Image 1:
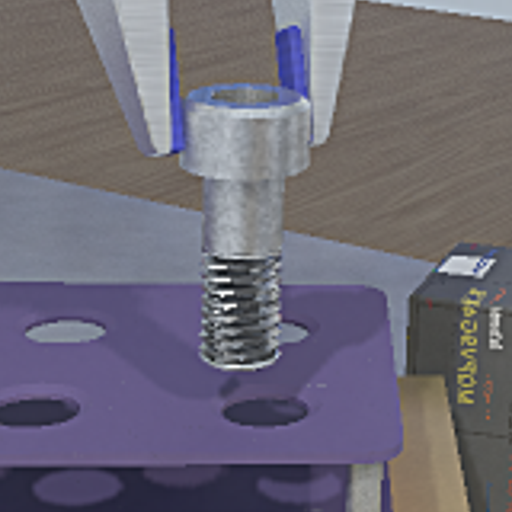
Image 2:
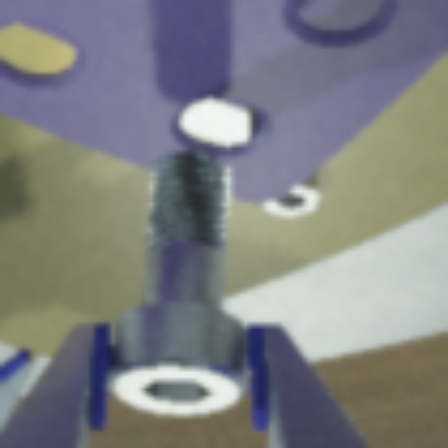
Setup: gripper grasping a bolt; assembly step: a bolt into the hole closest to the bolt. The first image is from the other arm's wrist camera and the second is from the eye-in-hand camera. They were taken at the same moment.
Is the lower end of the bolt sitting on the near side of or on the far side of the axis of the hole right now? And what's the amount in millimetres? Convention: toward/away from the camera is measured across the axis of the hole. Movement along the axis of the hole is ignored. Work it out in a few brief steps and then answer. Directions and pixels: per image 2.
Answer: Image 2: leading end at [190, 169], hole at [221, 129]
Image 1: leading end at [239, 357], hole at [265, 404]
Let g be the gap along the axis, d the offset away from image 2's camera, and s the offset to the right in image 2
s ≈ -4.6 mm
In image 2 it looks 6.9 mm out along the axis: 0.8 g + 0.6 d + 0.01 s = 6.9
In image 1 it looks 6.8 mm out along the axis: 0.92 g - 0.34 d + 0.18 s = 6.8
Solving: g = 8.4 mm, d = 0.3 mm
So: 0.3 mm to the far side

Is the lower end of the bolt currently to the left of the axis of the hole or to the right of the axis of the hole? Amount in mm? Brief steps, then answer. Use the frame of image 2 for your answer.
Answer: Leading end at [190, 169], hole at [221, 129]
Gap along the axis ≈ 8.4 mm
Pushed straight in, it lands at [193, 129]
Its miss has a component of 28.6 px left
Scale that way ≈ 6.17 px/mm
Offset = 28.6 / 6.17 = 4.6 mm
So: 4.6 mm left
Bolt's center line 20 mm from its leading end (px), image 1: [242, 227]
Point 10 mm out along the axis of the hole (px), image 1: [267, 341]
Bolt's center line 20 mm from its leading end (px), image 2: [184, 275]
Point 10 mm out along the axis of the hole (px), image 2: [220, 177]
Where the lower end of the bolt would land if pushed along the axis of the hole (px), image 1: [238, 411]

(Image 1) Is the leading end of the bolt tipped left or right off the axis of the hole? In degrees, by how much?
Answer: 0 degrees
